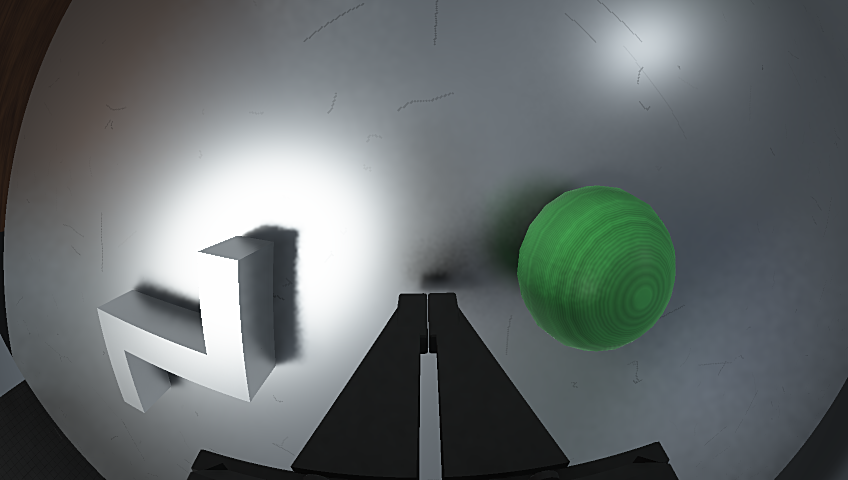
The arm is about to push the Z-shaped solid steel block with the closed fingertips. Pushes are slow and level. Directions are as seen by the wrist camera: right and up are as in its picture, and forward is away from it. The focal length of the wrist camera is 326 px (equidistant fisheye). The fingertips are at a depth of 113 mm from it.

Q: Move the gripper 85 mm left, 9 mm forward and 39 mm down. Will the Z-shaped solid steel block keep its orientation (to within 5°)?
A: No
